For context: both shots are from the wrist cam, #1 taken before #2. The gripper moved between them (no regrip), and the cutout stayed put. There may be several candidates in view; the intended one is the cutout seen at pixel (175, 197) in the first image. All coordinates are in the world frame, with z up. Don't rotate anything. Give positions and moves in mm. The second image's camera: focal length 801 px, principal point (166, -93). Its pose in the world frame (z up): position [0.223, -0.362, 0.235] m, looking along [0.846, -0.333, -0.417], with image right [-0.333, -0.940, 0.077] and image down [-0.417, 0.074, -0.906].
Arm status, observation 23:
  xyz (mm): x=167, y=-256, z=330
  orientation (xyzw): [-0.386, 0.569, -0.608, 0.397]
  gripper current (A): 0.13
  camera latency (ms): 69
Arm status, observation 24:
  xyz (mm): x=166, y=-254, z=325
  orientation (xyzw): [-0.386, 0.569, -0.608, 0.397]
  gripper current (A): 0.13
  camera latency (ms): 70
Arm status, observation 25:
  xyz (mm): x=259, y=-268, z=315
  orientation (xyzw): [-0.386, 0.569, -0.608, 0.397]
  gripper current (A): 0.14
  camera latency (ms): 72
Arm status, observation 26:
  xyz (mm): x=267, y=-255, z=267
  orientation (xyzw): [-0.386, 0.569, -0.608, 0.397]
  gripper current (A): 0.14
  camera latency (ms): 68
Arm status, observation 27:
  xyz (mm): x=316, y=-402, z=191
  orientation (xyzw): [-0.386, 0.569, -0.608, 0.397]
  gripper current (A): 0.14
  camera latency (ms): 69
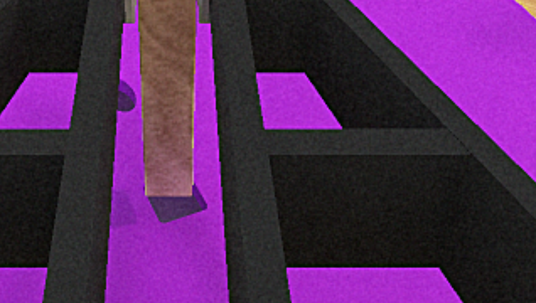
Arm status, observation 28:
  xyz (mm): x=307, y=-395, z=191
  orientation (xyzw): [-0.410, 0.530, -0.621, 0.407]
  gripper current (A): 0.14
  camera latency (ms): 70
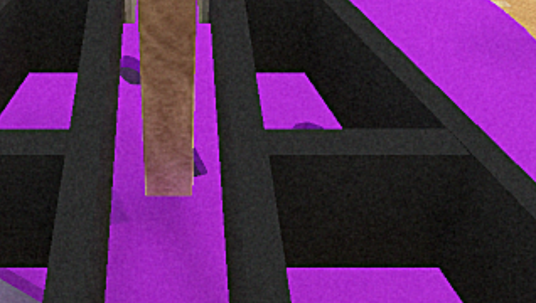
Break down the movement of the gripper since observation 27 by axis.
x=-9, y=7, z=0

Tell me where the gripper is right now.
x=307, y=-395, z=191
